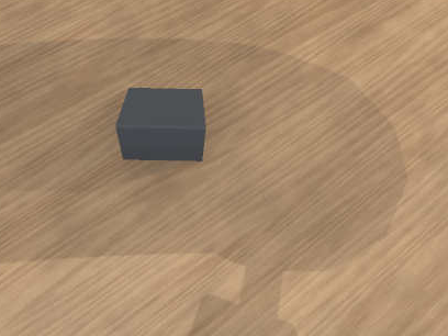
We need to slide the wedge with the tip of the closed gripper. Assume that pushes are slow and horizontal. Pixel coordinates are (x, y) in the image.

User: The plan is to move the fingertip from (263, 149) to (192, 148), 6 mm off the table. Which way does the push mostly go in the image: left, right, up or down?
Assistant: left

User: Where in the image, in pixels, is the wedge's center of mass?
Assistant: (163, 123)

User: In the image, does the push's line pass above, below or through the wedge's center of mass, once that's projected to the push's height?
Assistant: Below it

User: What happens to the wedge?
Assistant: It slides, and turns clockwise by about 25° (seen from above).
